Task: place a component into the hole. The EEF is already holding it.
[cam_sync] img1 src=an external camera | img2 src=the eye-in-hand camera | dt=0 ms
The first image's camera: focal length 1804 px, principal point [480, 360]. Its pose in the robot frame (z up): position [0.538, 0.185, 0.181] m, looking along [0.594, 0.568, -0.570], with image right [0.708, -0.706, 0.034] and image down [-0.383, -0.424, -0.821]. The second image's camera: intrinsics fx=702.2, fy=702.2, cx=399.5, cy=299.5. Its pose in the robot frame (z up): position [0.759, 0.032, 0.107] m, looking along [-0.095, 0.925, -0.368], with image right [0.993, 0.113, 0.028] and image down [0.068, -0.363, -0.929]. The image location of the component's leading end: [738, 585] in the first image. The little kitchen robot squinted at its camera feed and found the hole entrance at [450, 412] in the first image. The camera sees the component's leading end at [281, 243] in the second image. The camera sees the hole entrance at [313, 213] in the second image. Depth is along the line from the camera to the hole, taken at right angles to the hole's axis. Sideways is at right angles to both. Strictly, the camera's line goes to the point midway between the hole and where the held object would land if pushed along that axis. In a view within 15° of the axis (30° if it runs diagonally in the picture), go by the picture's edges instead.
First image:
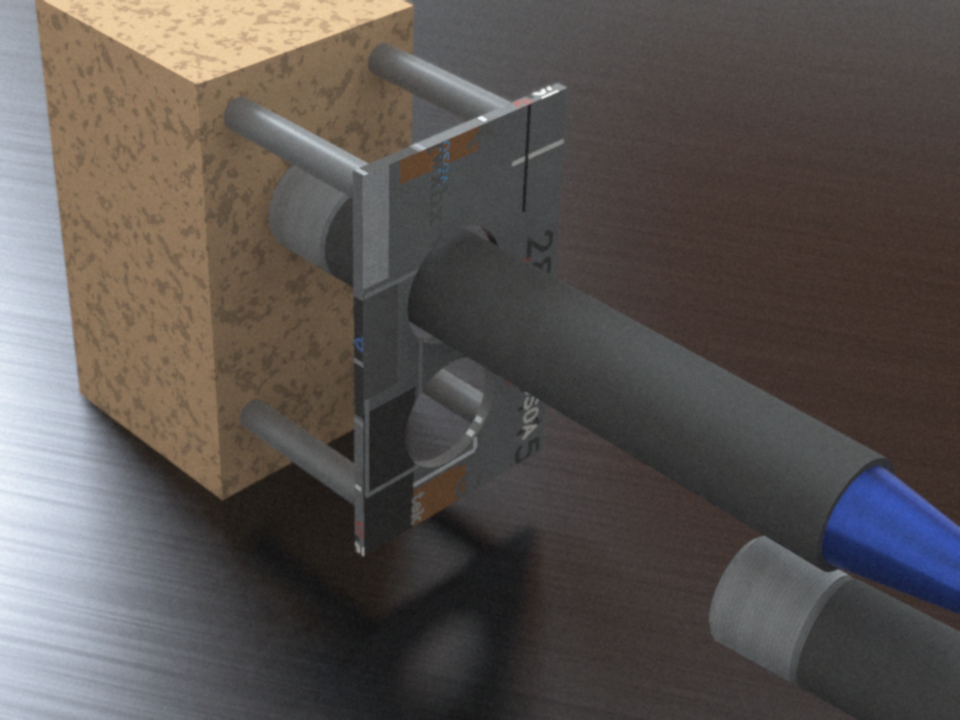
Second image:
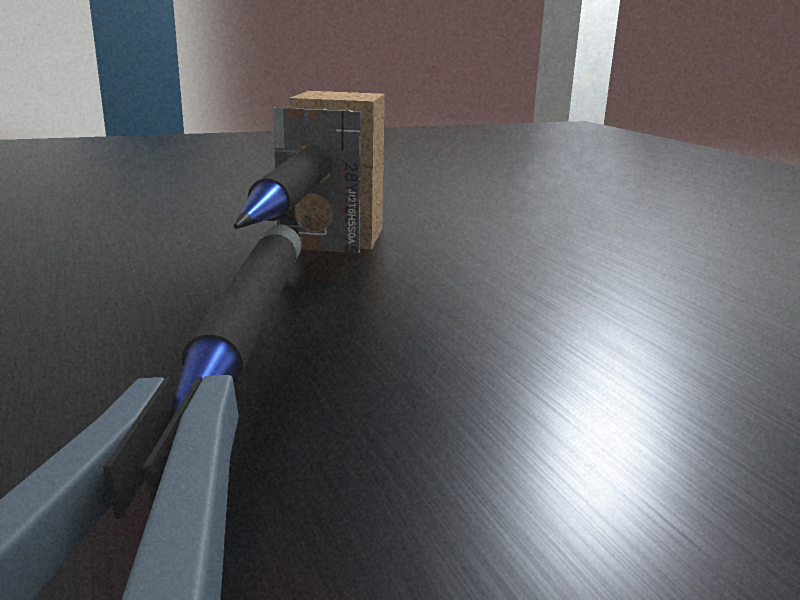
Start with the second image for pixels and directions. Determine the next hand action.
Tilt the component's rear end 6° left, pivoting on its leading end. Shift the component 1.5 mm down in the image. Then slide it straight in.
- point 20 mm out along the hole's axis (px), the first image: [551, 476]
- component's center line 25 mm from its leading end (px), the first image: [912, 678]
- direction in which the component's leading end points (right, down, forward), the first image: [-0.77, -0.39, 0.51]
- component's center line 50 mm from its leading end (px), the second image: [254, 291]
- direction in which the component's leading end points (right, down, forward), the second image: [0.02, -0.37, 0.93]
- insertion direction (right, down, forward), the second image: [0.11, -0.36, 0.92]
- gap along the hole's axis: 52.8 mm
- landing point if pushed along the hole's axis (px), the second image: [313, 209]
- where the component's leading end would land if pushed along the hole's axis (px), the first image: [450, 404]

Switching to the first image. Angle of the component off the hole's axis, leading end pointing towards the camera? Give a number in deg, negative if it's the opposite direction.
4

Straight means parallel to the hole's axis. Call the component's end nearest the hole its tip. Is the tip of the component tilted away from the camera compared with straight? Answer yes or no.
no
